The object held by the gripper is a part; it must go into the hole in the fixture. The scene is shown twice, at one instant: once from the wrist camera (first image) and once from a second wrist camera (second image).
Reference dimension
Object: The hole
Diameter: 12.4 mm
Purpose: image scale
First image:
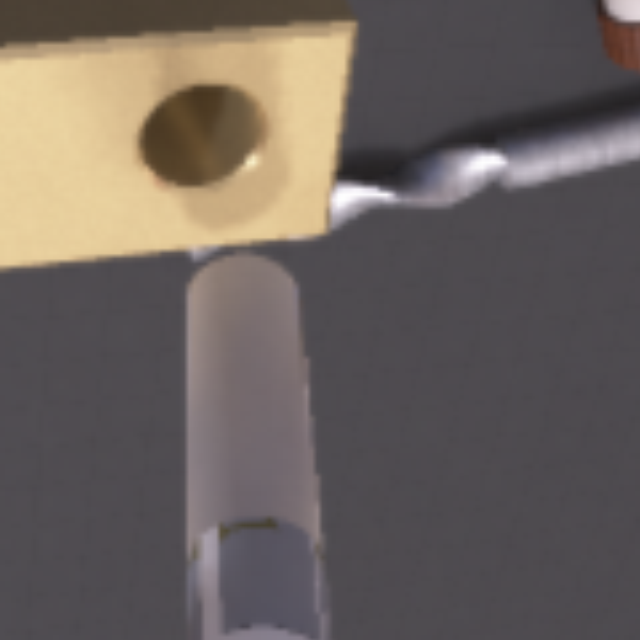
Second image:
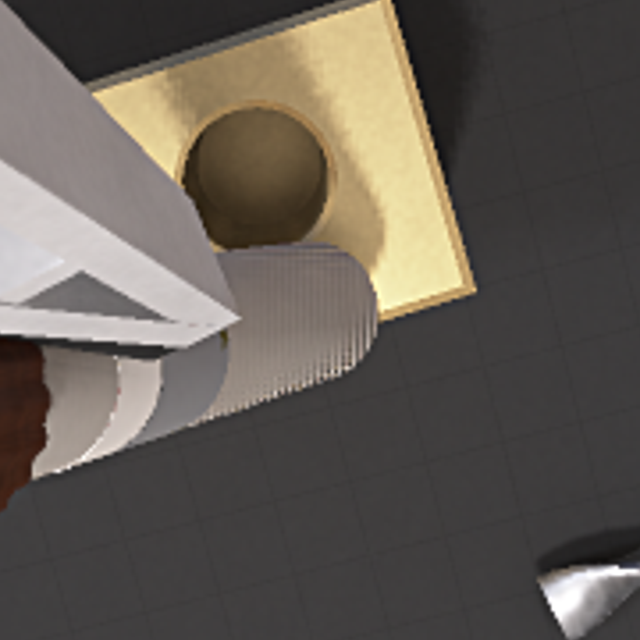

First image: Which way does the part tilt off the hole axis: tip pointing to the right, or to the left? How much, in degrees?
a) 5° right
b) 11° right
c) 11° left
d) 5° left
b
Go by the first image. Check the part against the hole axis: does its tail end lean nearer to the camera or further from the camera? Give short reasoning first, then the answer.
Tip at (242, 297)
30 mm back along its center line: (251, 489)
If it were straight, that would be at (334, 516)
The difference has a component of 47.8 px nearer to the camera
At about 7.62 px/mm, that's 47.8 / 7.62 = 6.3 mm
Its tail end leans asin(6.3 / 30) = 12° that way, so its tip points further from the camera
Answer: nearer
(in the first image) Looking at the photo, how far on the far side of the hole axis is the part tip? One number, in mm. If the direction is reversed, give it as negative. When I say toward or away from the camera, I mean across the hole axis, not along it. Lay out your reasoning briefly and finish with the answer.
Tip at (242, 297), hole at (202, 140)
Gap along the axis ≈ 12.1 mm
Pushed straight in, it lands at (211, 222)
Its miss has a component of 79.4 px further from the camera
Scale that way ≈ 7.69 px/mm
Offset = 79.4 / 7.69 = 10.3 mm
Answer: 10.3
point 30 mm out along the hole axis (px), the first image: (287, 337)
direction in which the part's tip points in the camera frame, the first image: [-0.08, -0.53, 0.85]
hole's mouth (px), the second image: (255, 182)
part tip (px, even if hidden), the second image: (313, 311)
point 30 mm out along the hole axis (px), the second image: (250, 205)
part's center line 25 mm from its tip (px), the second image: (218, 332)
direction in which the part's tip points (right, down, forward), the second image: [0.34, -0.14, 0.93]
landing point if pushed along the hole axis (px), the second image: (311, 295)
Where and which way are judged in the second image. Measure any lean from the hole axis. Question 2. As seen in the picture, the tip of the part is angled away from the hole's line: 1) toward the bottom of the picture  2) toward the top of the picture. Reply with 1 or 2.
1
